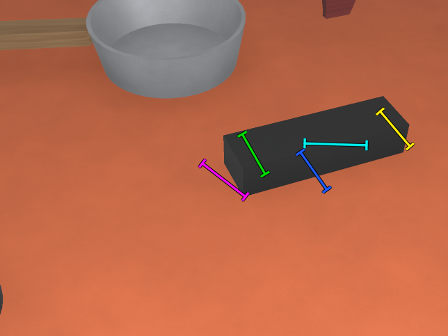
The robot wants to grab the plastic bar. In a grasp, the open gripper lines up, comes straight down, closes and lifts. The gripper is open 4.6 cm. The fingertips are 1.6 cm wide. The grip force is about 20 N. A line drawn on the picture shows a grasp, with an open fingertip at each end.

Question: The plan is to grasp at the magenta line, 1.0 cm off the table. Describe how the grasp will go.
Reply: A finger catches its edge, and pushes it aside.
